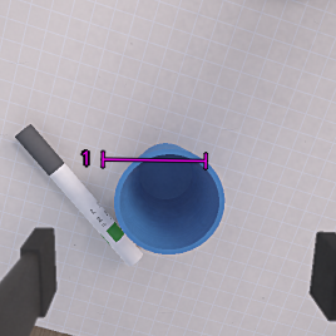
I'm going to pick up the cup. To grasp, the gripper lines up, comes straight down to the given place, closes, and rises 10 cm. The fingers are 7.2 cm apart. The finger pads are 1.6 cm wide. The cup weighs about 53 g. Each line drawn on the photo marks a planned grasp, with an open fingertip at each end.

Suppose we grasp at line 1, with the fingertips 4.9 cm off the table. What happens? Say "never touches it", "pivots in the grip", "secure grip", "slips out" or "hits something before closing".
hits something before closing
